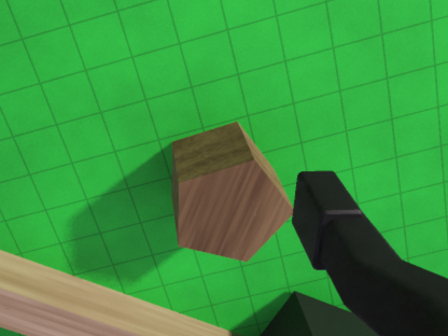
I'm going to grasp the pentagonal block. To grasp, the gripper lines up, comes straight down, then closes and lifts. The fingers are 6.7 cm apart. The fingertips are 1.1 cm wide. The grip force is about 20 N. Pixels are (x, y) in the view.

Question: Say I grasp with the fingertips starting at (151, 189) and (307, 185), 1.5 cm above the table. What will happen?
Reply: It's held firmly, and lifts cleanly.
